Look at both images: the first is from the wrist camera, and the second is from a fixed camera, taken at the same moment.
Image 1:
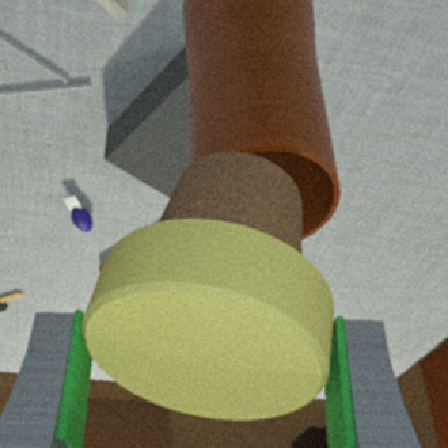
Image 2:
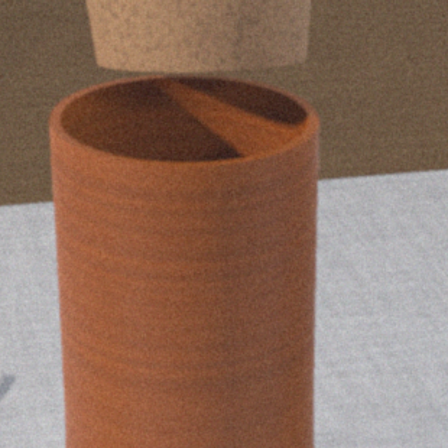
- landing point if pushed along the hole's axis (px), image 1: (237, 186)
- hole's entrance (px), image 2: (185, 117)
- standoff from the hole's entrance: 5.0 mm

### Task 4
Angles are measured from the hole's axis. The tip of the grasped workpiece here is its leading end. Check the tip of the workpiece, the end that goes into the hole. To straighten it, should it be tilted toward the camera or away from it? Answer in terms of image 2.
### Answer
Away from it

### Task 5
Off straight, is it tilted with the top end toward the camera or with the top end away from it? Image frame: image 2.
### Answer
Top away
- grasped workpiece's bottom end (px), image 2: (202, 60)

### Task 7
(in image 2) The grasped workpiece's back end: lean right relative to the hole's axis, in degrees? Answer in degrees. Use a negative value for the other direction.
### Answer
-2

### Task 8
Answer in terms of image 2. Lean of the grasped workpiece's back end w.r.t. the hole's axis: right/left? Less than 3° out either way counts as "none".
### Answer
none
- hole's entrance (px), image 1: (264, 203)
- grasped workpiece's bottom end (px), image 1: (238, 203)
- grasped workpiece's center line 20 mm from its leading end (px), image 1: (221, 273)
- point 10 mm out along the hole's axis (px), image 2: (184, 42)
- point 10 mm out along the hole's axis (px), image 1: (267, 237)
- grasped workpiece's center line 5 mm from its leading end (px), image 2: (200, 21)

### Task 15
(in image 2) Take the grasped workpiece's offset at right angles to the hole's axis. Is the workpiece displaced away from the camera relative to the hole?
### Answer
Yes

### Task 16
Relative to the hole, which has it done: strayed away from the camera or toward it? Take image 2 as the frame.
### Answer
away
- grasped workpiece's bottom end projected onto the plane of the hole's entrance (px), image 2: (202, 95)

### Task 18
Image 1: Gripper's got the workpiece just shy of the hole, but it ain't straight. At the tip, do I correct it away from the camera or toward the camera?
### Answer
Toward
